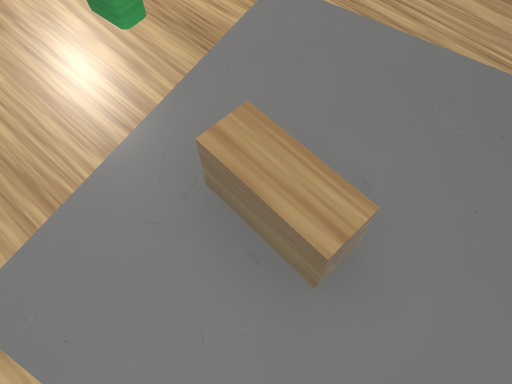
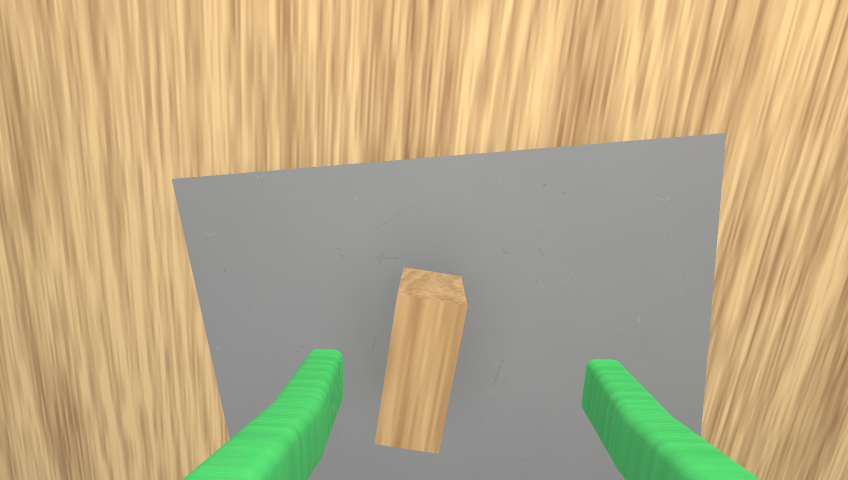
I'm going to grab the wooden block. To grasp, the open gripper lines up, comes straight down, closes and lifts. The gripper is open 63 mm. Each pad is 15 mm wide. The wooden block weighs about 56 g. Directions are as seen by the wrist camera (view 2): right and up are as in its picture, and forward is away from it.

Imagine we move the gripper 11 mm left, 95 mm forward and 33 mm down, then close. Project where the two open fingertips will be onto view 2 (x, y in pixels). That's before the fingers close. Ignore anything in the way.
[358, 379] and [486, 384]

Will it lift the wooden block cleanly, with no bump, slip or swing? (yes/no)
yes

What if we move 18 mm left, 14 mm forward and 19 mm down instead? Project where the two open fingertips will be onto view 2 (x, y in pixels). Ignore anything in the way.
[293, 425] and [505, 433]

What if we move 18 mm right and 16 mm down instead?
[410, 436] and [652, 445]

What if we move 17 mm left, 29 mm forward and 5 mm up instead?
[309, 331] and [499, 338]

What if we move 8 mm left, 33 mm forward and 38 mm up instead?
[337, 234] and [522, 240]
